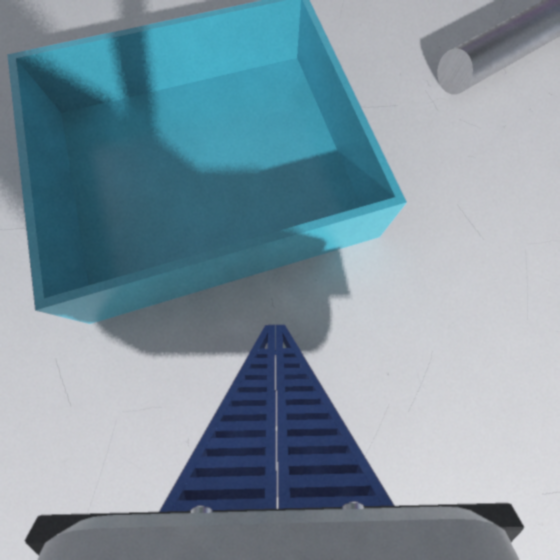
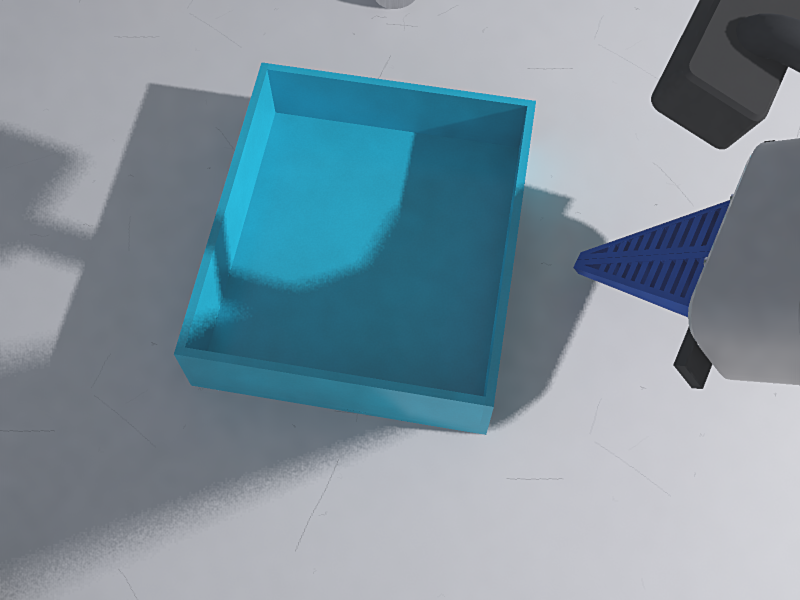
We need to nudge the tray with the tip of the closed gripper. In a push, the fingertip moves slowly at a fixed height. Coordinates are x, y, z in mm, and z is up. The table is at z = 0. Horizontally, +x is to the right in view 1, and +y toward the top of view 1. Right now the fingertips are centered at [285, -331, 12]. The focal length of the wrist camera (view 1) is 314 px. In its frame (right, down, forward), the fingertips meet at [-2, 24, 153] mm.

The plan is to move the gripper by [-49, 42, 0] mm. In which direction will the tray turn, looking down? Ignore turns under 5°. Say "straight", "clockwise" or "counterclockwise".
clockwise
